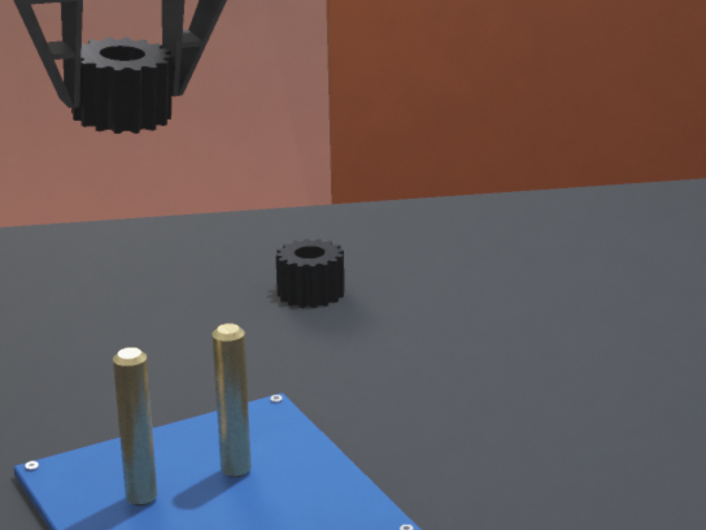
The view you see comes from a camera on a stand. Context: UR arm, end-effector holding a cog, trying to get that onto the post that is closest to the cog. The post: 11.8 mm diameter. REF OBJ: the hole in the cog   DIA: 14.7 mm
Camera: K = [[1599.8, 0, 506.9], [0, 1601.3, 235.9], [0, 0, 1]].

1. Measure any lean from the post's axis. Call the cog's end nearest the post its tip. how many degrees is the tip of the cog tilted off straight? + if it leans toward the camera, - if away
-3°
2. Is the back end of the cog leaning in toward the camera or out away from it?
toward
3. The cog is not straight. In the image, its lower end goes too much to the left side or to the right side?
left
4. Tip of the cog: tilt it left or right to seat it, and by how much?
Right by 5°
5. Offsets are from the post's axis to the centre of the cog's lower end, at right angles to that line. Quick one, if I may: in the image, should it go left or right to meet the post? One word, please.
left
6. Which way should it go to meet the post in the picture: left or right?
Left
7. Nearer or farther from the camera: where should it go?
farther
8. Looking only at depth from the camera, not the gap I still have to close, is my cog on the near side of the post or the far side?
It's on the near side.
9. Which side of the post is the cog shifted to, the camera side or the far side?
The camera side, 4.4 mm.
